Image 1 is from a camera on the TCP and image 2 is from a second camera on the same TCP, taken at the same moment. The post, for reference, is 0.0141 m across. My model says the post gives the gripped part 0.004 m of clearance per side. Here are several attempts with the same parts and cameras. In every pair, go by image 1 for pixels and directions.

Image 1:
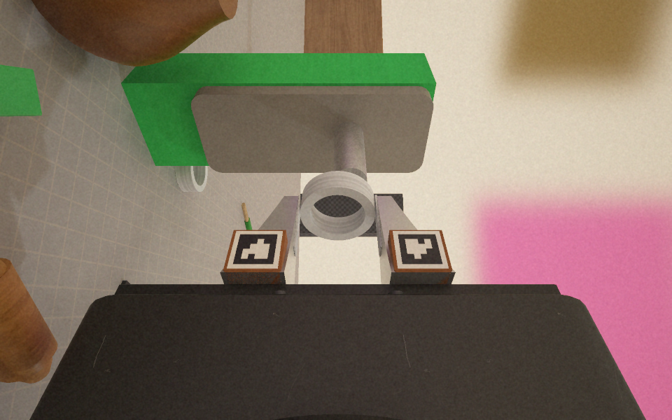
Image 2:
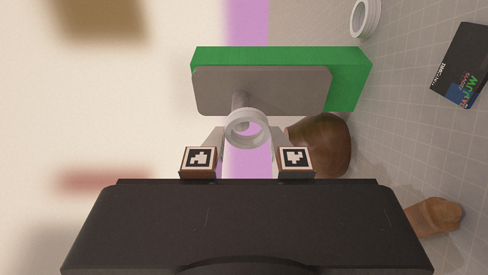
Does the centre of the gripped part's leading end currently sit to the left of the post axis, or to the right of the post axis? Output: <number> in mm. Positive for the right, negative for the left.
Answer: -5.4

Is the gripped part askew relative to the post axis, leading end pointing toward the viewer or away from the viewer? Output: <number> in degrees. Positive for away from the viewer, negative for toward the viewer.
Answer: 0

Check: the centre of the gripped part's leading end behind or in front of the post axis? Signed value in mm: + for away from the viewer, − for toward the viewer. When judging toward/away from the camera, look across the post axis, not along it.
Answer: +5.0

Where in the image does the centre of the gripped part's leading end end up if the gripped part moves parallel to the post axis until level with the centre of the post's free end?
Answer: (337, 190)

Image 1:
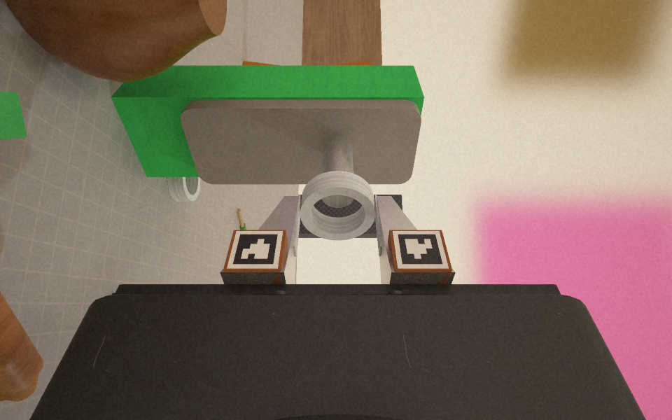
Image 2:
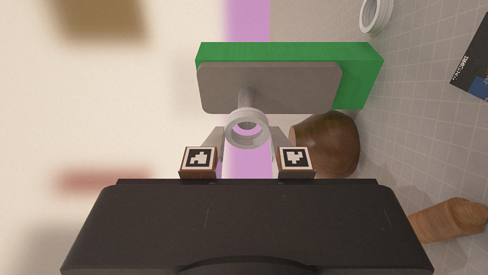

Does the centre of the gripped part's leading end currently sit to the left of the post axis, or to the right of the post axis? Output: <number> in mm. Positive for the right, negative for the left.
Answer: 0.0

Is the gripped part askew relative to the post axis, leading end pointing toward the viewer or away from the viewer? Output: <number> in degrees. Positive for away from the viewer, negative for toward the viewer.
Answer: 0

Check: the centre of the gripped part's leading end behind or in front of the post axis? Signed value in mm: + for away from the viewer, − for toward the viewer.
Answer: 0.0

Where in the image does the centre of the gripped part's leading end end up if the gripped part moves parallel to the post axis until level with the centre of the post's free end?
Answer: (337, 195)
